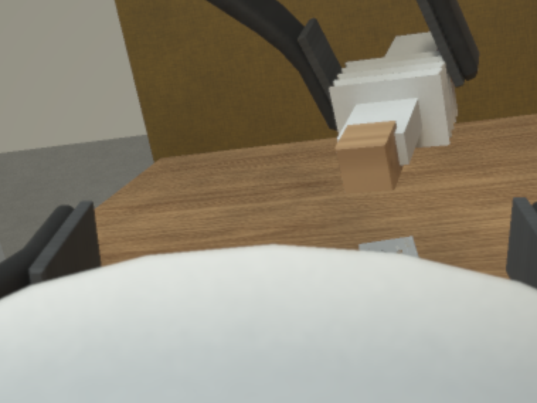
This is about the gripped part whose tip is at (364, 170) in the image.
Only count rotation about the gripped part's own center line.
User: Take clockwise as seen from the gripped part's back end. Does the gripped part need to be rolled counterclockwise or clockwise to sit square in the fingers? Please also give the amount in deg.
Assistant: Clockwise, 15°
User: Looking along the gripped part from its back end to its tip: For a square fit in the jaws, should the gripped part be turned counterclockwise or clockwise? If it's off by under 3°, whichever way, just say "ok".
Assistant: Clockwise
